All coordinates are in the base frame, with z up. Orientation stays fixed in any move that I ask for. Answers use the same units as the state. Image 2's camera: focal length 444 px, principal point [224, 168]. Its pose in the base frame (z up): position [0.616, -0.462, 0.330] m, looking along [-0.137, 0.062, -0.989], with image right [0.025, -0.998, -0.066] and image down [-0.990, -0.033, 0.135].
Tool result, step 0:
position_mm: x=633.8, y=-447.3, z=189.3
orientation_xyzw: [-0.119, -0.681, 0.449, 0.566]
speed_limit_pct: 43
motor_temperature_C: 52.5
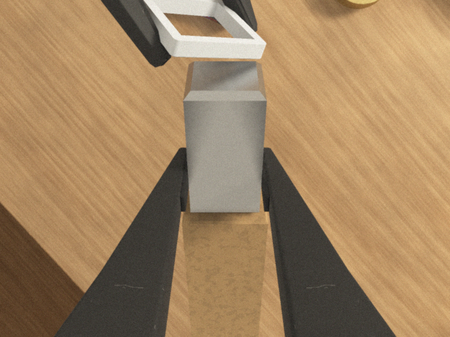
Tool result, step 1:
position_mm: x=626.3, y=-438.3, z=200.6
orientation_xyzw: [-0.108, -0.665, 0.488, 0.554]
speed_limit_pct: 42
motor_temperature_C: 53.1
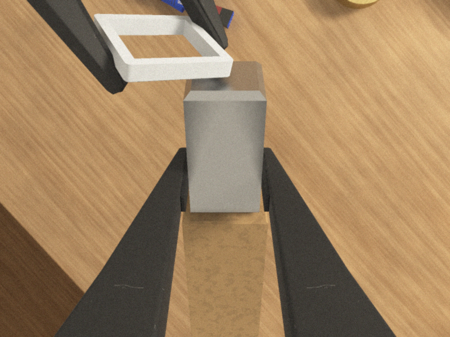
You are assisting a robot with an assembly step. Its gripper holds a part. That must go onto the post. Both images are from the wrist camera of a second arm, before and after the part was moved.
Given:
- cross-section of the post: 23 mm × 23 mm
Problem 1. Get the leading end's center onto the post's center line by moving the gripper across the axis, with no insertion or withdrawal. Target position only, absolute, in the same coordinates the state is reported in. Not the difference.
x=625.4, y=-457.1, z=201.7
